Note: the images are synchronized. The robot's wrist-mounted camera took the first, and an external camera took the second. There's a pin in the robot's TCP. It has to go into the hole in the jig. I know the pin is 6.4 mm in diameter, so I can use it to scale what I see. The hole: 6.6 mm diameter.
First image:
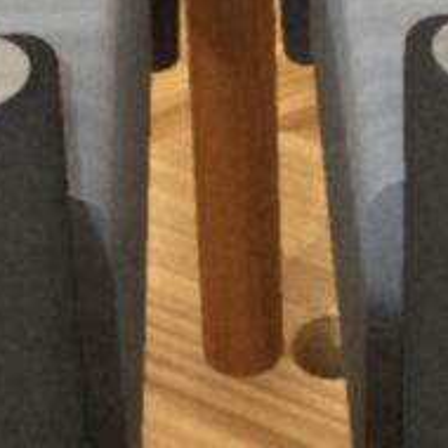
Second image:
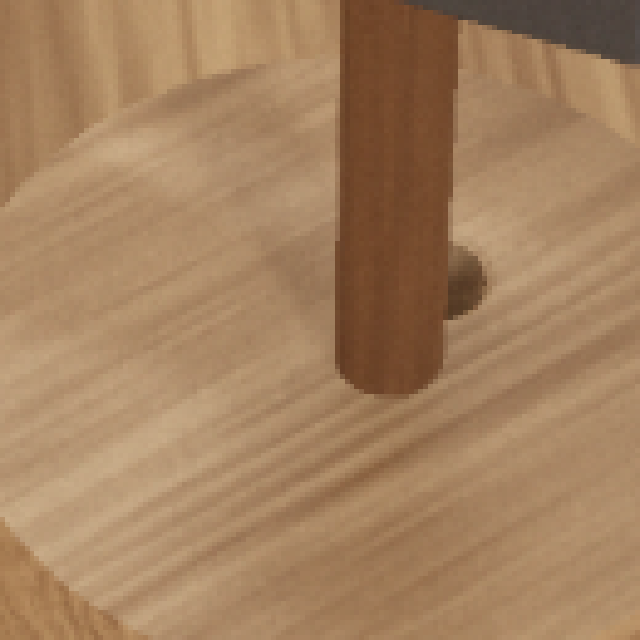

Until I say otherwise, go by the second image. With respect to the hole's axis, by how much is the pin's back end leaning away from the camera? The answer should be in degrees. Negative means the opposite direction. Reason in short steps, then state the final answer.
If it were straight, the pin would be seen about 40° from end-on
It's seen about 42° from end-on
Its back end leans 42 - 40 = 2° away from the camera, so its leading end points toward the camera
Answer: 2

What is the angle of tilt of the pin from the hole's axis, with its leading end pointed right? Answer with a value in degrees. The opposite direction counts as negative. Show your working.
Leading end at (389, 355)
20 mm back along its center line: (397, 108)
If it were straight, that would be at (407, 116)
The difference has a component of 10.8 px left
At about 18.4 px/mm, that's 10.8 / 18.4 = 0.6 mm
Its back end leans asin(0.6 / 20) = 2° that way, so its leading end points right
Answer: 2

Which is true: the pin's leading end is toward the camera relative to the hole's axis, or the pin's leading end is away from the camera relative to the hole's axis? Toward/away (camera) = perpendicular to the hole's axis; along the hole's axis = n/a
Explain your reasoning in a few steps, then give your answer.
The second image: leading end at (389, 355), hole at (431, 274)
The first image: leading end at (243, 346), hole at (332, 342)
Let g be the gap along the axis, d the offset away from the second image's camera, and s the offset to the right in the second image
s ≈ -2.1 mm
In the second image it looks -4.9 mm out along the axis: 0.66 g + 0.75 d = -4.9
In the first image it looks -7.1 mm across the axis (right is positive): 0.94 d + 0.34 s = -7.1
Solving: g = 0.3 mm, d = -6.8 mm
Answer: toward

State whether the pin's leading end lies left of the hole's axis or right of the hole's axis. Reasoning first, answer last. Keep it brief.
Leading end at (389, 355), hole at (431, 274)
Gap along the axis ≈ 0.3 mm
Pushed straight in, it lands at (389, 358)
Its miss has a component of 35.2 px left
Scale that way ≈ 17.12 px/mm
Offset = 35.2 / 17.12 = 2.1 mm
Answer: left
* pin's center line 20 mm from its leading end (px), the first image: (235, 148)
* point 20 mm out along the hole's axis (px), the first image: (326, 151)
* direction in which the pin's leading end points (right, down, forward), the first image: [0.01, 0.88, 0.47]
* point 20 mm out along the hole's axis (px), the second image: (451, 35)
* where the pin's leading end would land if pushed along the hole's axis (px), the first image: (243, 349)
